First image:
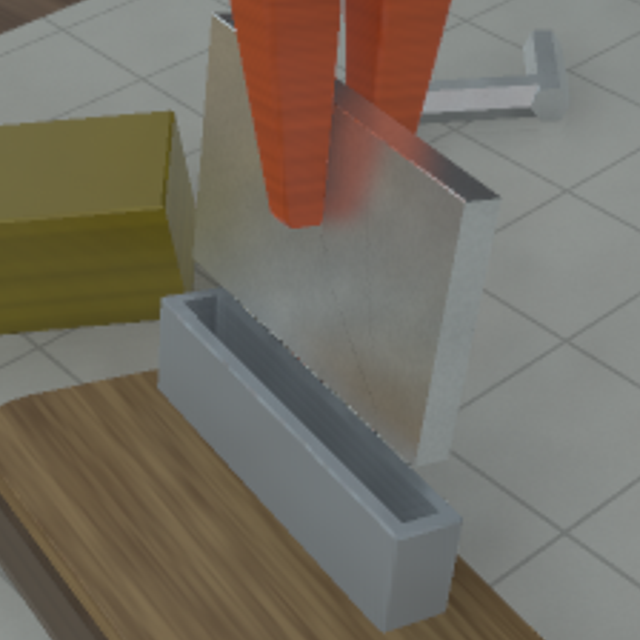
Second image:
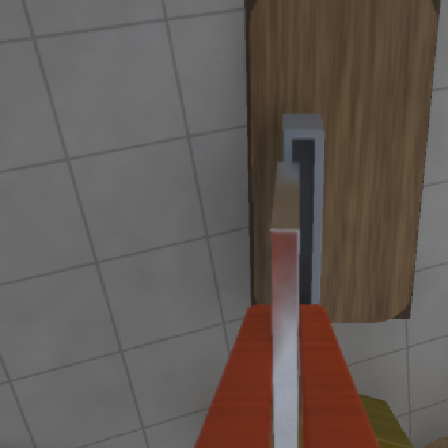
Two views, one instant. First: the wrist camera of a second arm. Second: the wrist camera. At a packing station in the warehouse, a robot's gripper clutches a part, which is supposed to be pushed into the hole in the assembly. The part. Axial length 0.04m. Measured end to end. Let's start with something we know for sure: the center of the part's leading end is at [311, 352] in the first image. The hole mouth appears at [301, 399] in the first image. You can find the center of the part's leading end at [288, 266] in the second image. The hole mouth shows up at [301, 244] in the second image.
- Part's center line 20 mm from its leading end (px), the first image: [327, 230]
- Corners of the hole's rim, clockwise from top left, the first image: [181, 301], [216, 295], [440, 512], [402, 523]
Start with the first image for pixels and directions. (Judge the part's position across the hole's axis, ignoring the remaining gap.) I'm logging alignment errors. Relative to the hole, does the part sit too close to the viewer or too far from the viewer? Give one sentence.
It sits too far from the viewer.
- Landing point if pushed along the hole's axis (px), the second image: [288, 258]
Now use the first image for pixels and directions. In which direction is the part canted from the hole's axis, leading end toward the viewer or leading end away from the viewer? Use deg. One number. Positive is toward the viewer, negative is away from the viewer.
1
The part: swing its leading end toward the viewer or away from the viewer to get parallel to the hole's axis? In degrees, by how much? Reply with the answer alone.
Away, 1 deg
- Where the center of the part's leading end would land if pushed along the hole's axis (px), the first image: [308, 379]
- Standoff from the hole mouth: 4.9 mm
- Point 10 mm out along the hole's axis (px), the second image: [302, 262]
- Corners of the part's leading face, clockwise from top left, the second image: [277, 161], [299, 161], [298, 358], [279, 358]
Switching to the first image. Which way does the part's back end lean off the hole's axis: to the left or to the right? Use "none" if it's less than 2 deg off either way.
none
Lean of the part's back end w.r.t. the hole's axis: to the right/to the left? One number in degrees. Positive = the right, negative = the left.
1
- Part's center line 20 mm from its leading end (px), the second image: [287, 308]
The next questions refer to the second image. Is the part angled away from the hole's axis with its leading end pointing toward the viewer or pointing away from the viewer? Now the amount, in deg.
0 deg
